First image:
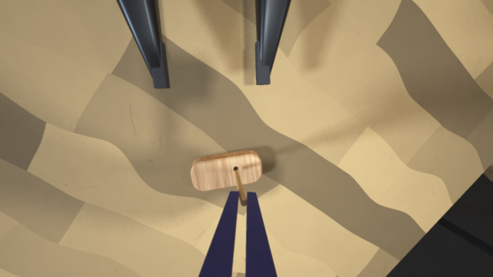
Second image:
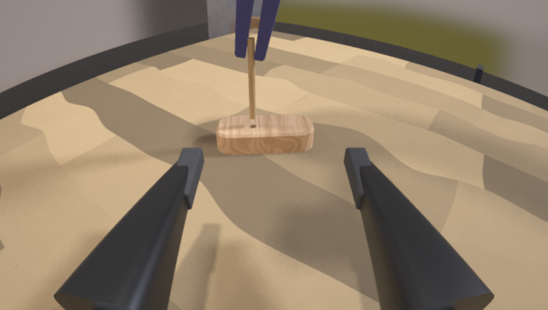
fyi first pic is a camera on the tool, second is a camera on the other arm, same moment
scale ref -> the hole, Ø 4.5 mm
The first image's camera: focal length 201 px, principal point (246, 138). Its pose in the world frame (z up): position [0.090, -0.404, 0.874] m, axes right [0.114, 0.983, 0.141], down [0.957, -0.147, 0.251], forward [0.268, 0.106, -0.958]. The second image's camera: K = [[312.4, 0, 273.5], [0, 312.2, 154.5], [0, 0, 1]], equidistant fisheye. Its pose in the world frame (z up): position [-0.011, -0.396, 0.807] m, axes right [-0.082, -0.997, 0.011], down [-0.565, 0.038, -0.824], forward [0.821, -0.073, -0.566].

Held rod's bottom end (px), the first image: (236, 172)
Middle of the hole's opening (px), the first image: (235, 168)
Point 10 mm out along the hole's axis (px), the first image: (237, 173)
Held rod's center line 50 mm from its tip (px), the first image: (243, 202)
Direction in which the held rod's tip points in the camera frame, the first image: [-0.14, -0.20, 0.97]
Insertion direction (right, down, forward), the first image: [-0.14, -0.25, 0.96]
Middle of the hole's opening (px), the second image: (252, 126)
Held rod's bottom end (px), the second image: (252, 117)
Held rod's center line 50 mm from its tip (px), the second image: (250, 40)
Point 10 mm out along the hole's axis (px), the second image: (252, 112)
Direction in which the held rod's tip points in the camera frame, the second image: [-0.01, 0.79, 0.61]
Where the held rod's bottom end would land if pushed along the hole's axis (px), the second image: (253, 125)
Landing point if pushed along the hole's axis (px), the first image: (235, 169)
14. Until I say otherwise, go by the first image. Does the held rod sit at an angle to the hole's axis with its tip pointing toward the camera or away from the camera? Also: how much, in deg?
Away, 3°
